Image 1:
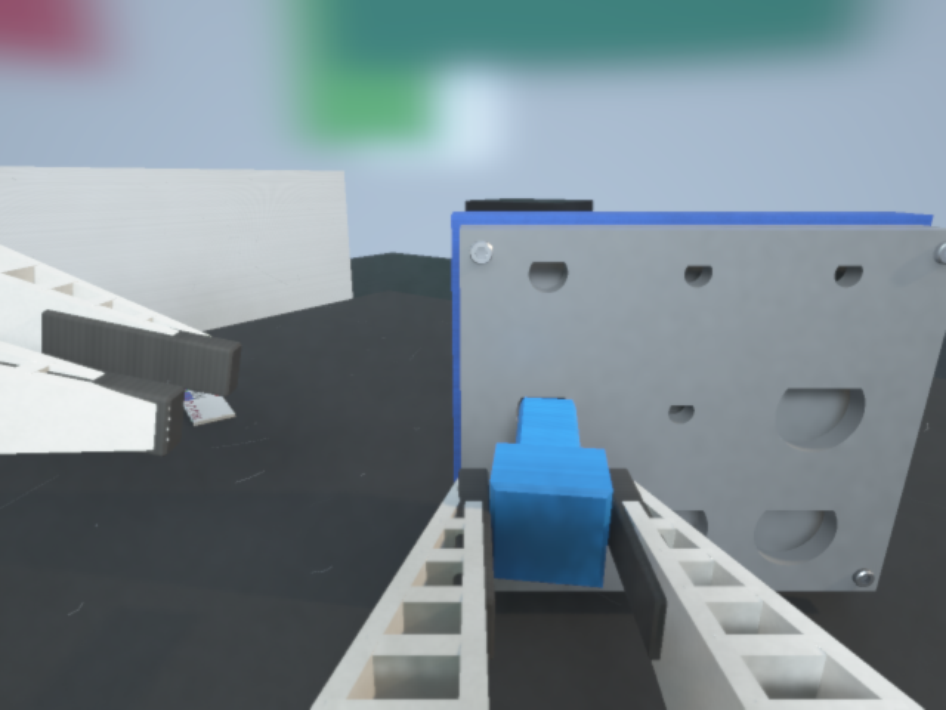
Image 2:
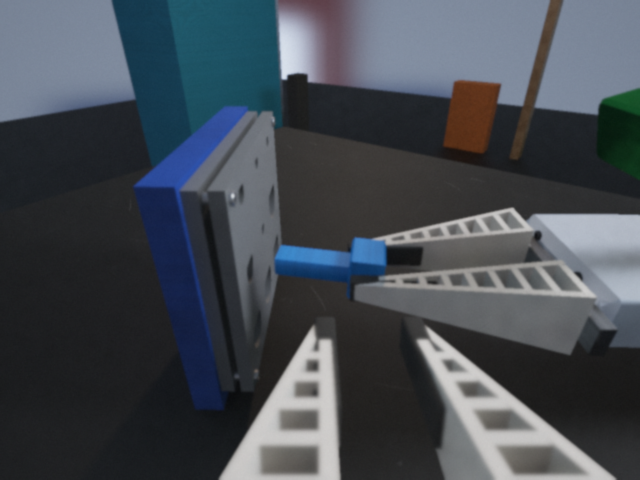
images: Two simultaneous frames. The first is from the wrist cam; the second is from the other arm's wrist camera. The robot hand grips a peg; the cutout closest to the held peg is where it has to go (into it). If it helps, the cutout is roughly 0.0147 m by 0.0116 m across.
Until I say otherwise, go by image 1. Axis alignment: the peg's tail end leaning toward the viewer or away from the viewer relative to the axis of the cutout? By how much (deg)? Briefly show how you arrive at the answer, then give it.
If it were straight, the peg would be seen about 25° from end-on
It's seen about 26° from end-on
Its tail end leans 26 - 25 = 1° away from the viewer, so its tip points toward the viewer
Final answer: 1 degree away
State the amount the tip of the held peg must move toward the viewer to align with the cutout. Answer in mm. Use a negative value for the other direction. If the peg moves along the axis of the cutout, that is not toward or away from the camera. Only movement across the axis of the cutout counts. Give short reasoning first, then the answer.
Image 1: tip at [547, 413], cutout at [542, 412]
Image 2: tip at [278, 259], cutout at [250, 268]
Let g be the gap along the axis, d the offset away from image 1's camera, and s the offset to the right in image 1
s ≈ 1.1 mm
In image 1 it looks 0.6 mm out along the axis: 0.42 g + 0.91 d - 0.01 s = 0.6
In image 2 it looks 12.8 mm out along the axis: 0.98 g + 0.16 d + 0.12 s = 12.8
Solving: g = 13.9 mm, d = -5.7 mm
Final answer: -5.7
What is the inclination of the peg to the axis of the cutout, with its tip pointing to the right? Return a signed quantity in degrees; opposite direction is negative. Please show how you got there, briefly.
Tip at [547, 413]
30 mm back along its center line: [547, 478]
If it were straight, that would be at [566, 473]
The difference has a component of 19.4 px to the left
At about 4.93 px/mm, that's 19.4 / 4.93 = 3.9 mm
Its tail end leans asin(3.9 / 30) = 7° that way, so its tip points to the right
Final answer: 7
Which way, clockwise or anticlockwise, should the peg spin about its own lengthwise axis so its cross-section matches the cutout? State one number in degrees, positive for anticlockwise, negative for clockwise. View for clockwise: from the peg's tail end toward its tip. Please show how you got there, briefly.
Across its tip, its midline runs from [519, 411] to [576, 414]
Matched to the cutout, that would run from [519, 411] to [576, 414]
So it's rolled about 0°
Final answer: 0
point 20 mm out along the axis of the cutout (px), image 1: [552, 444]
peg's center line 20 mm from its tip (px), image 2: [320, 263]
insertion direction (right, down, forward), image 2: [-1.00, -0.01, 0.02]
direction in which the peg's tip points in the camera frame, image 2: [-0.99, -0.11, 0.11]
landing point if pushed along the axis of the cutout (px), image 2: [248, 258]
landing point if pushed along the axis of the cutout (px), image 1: [541, 393]
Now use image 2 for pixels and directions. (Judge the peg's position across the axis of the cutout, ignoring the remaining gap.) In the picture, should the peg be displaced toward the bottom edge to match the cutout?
Yes
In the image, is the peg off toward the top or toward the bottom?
Top
